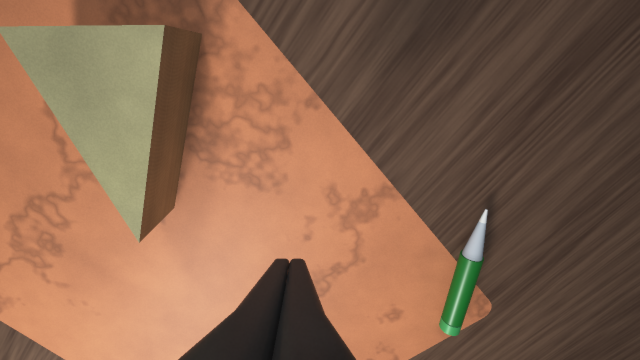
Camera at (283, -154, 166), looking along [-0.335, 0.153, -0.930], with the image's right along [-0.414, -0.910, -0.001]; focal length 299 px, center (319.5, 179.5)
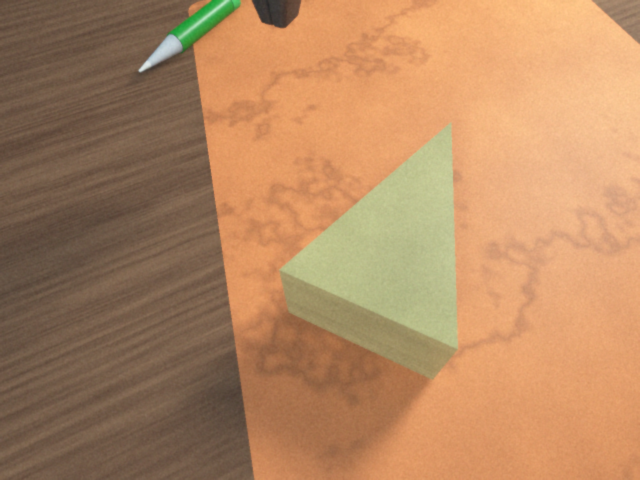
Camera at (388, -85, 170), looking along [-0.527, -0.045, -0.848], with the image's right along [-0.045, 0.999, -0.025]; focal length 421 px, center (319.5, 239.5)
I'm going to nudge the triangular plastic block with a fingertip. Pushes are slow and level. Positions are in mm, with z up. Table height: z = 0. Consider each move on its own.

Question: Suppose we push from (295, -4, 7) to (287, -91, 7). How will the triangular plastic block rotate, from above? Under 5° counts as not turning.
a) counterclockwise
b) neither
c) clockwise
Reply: a

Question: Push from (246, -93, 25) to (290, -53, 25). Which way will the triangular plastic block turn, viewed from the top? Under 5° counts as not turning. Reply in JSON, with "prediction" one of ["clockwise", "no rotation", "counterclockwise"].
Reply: {"prediction": "clockwise"}
